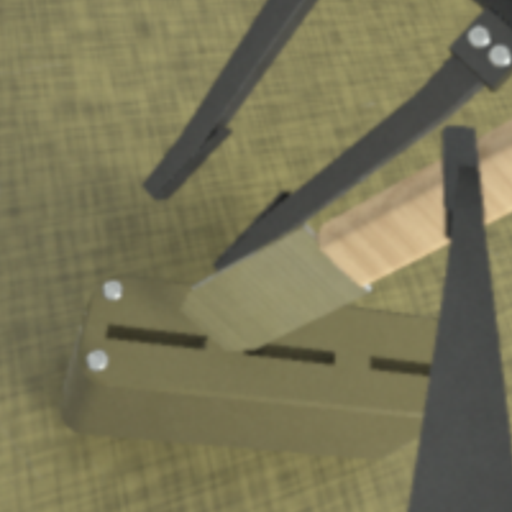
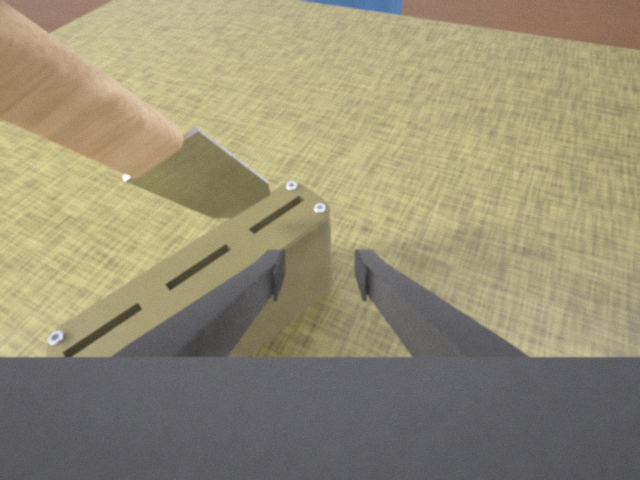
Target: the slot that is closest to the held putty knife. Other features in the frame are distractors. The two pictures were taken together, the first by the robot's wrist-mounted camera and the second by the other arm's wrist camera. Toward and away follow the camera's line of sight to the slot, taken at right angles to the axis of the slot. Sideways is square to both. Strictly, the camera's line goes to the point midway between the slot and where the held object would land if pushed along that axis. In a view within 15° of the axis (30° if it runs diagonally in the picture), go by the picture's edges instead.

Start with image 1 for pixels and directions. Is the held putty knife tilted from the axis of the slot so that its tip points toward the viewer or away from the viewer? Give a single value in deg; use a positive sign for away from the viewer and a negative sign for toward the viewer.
-19

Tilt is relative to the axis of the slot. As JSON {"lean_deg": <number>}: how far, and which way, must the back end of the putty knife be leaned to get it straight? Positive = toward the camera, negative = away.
{"lean_deg": 19}

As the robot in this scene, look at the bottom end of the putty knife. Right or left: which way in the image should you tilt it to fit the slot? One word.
right

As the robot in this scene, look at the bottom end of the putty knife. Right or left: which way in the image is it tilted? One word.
left

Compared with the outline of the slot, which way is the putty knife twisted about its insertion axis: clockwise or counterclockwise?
It's twisted clockwise.
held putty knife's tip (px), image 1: (203, 329)
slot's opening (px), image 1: (157, 337)
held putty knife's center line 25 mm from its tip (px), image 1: (270, 294)
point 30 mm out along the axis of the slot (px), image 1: (177, 299)
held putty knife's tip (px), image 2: (250, 206)
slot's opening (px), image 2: (277, 214)
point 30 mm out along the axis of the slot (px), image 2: (265, 157)
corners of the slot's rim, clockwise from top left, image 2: (248, 229), (299, 195), (304, 199), (253, 234)
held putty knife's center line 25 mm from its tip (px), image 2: (212, 184)
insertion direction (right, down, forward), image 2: [0.06, 0.61, 0.79]
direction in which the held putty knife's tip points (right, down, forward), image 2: [0.31, 0.19, 0.93]
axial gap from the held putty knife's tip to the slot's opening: 12.4 mm
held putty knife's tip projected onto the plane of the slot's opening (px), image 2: (256, 226)
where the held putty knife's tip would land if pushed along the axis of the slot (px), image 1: (194, 343)

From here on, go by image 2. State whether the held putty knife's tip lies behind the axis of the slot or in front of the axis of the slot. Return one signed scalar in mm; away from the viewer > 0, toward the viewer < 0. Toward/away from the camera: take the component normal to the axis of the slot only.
-4.1
